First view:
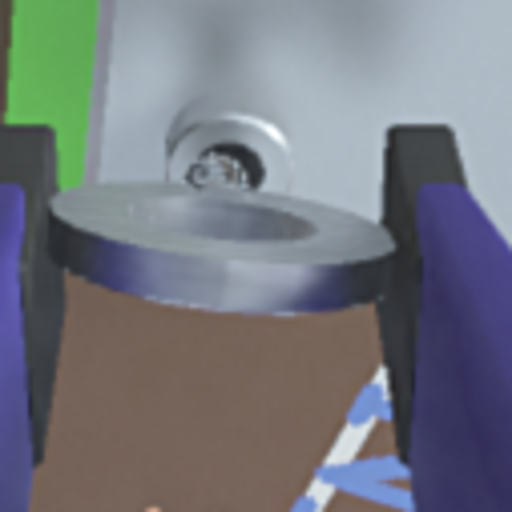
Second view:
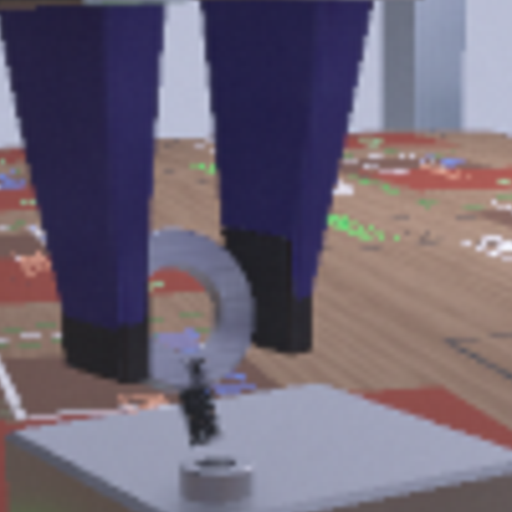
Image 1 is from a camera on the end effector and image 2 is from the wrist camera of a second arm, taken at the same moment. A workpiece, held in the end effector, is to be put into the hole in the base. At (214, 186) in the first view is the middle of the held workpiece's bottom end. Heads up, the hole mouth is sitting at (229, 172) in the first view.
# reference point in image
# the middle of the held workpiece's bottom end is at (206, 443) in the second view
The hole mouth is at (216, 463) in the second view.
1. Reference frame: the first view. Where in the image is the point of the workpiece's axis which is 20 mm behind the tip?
(219, 237)
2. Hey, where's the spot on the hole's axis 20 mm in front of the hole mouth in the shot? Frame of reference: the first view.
(231, 304)
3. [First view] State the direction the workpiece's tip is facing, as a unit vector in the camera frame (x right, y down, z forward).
[-0.02, -0.09, 1.00]
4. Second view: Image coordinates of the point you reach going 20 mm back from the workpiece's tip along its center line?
(179, 319)
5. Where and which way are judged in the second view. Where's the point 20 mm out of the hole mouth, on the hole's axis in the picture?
(212, 338)
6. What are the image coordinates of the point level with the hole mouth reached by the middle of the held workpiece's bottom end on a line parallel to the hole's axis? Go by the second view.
(207, 464)
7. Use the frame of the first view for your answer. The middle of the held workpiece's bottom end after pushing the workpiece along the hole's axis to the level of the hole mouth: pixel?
(215, 167)
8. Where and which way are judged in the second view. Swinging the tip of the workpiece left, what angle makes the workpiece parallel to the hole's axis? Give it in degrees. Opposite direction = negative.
11
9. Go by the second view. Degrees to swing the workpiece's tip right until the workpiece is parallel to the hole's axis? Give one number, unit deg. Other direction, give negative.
-11
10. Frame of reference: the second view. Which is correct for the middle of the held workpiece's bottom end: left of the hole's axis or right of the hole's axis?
left
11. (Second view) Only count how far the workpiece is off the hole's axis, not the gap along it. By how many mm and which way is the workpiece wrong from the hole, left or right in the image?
1.4 mm left
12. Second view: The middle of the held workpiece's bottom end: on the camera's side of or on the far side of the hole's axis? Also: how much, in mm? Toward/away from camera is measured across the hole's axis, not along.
0.3 mm to the camera's side
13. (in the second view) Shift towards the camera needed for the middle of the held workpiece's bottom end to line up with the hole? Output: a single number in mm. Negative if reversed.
-0.3
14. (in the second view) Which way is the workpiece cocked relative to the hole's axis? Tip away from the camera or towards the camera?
towards
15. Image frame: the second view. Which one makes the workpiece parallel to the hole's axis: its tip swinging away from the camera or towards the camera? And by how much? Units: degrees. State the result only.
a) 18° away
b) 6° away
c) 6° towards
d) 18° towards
a
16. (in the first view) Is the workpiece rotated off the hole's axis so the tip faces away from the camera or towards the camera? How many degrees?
21° away
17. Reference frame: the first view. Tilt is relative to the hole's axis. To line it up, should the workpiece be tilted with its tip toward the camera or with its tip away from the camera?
Tilt it 21° with its tip toward the camera.
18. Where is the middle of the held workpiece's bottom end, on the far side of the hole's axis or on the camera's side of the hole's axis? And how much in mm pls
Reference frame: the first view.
0.6 mm to the camera's side
